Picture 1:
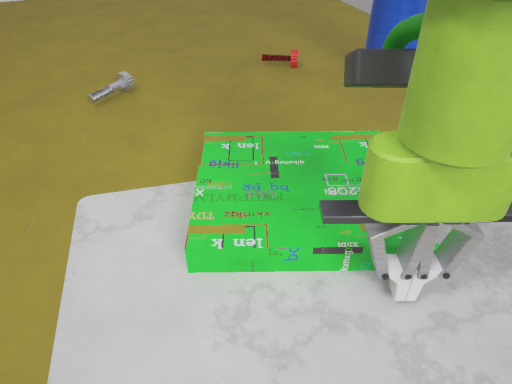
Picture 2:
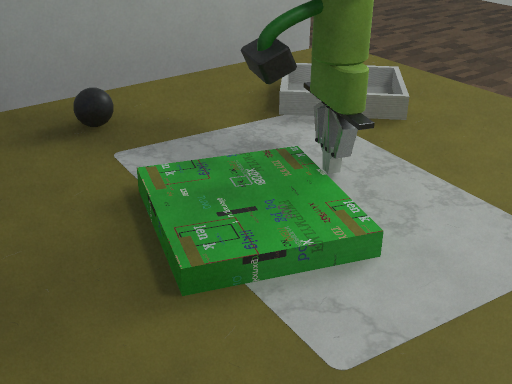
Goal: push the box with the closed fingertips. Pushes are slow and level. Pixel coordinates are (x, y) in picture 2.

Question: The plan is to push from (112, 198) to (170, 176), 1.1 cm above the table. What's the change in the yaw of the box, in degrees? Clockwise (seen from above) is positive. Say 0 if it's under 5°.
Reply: 16
